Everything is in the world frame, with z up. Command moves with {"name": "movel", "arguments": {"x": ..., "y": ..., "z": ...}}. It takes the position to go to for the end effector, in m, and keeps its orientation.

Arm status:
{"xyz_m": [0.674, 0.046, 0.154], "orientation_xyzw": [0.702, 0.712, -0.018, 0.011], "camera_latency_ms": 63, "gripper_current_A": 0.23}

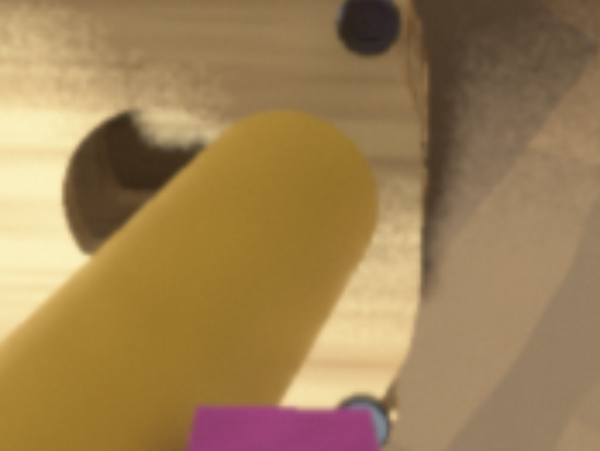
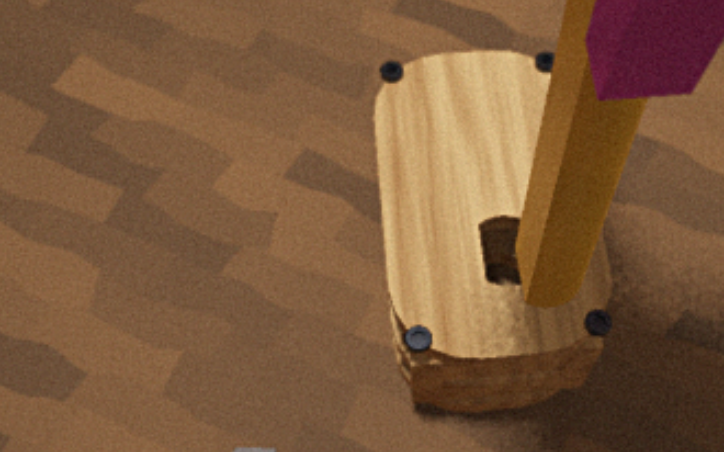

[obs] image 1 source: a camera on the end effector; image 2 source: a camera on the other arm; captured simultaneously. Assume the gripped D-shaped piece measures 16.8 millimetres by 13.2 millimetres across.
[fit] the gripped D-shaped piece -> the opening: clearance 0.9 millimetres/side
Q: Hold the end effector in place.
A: {"name": "movel", "arguments": {"x": 0.674, "y": 0.046, "z": 0.154}}
